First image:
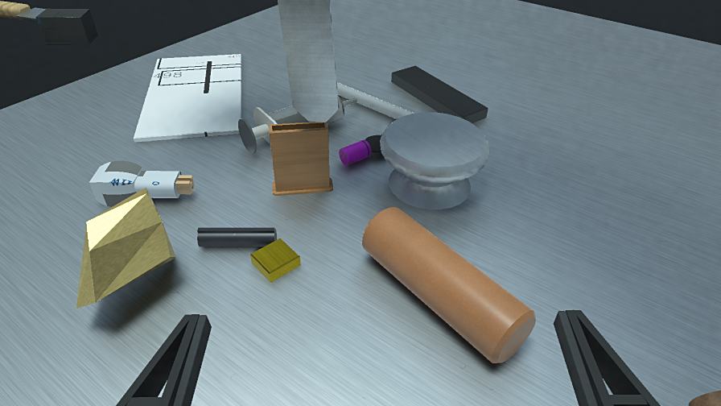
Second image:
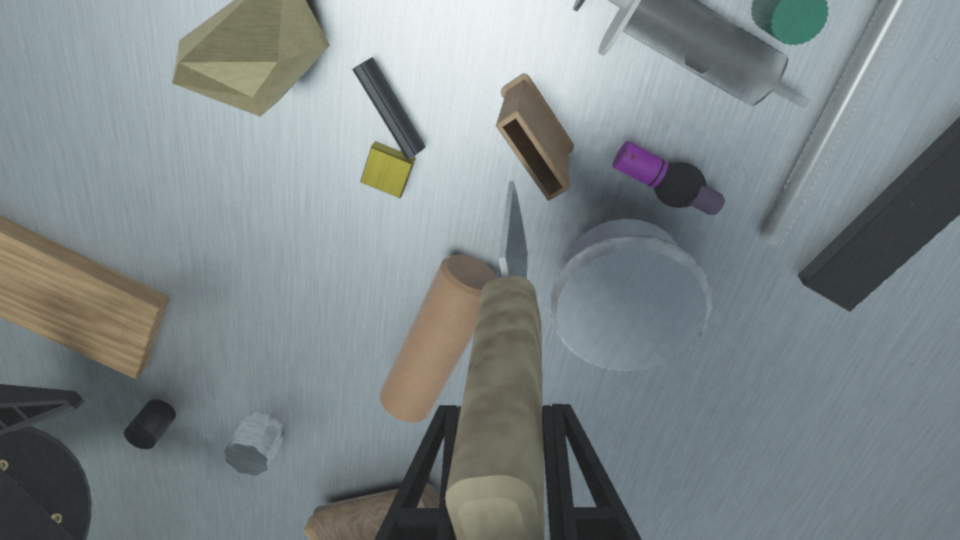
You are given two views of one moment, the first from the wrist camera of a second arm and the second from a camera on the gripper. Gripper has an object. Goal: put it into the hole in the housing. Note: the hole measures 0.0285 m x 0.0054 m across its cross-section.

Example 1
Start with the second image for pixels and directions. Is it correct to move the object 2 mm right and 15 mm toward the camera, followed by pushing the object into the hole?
Not yet. Swing the object's tail end 6° away from the camera, pivoting on its tip. Roll it 23° counterclockwise, as seen from its tail end. Then make that move, and slide it straight in.

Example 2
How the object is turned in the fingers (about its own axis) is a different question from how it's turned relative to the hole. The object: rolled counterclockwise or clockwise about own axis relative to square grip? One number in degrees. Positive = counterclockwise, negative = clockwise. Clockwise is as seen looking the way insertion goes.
+10
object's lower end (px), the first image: [317, 121]
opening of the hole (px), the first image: [298, 126]
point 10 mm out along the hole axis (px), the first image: [297, 110]
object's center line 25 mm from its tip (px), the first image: [312, 75]
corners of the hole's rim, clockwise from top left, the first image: [272, 125], [324, 122], [325, 127], [272, 130]
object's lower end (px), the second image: [519, 209]
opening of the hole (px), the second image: [533, 157]
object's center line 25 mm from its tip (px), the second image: [517, 238]
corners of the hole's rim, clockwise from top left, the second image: [501, 126], [515, 117], [563, 187], [549, 195]
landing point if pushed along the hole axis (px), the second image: [520, 197]
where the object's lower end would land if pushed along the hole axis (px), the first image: [317, 136]

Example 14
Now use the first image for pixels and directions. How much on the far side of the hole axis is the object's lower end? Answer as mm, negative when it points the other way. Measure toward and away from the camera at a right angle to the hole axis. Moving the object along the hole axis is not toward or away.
-11

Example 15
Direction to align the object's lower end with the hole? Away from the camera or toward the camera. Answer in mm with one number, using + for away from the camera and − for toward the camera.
+11

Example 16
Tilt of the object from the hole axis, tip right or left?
right

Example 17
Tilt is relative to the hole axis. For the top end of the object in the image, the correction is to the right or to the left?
right
